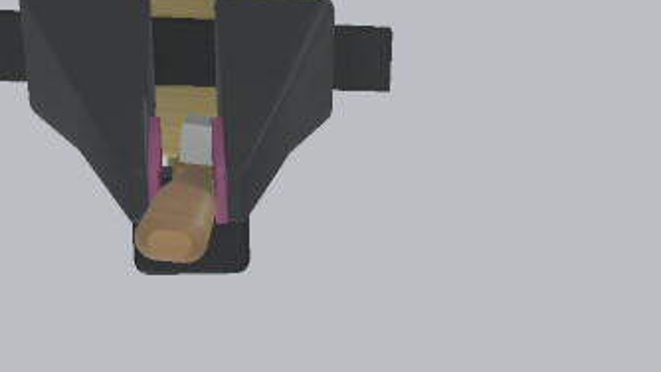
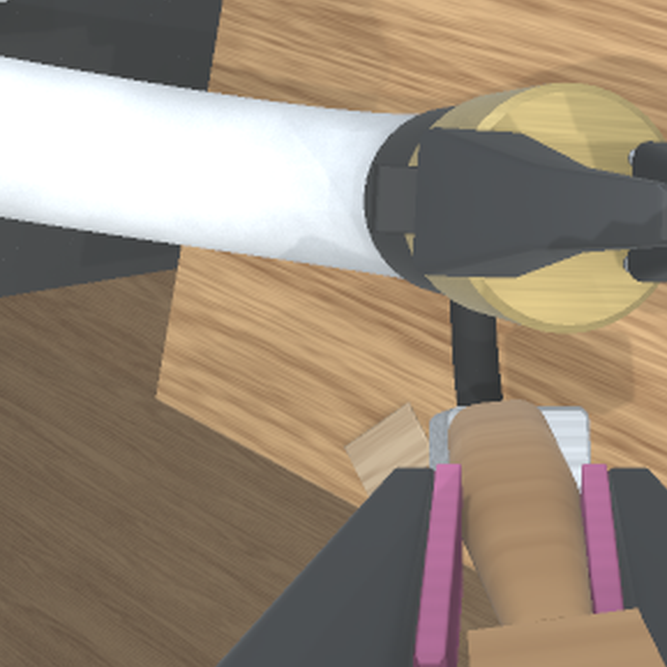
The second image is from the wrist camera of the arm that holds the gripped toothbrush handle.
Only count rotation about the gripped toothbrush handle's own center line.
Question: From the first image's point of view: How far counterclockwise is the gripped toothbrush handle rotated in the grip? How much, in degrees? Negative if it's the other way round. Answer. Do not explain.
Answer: -6
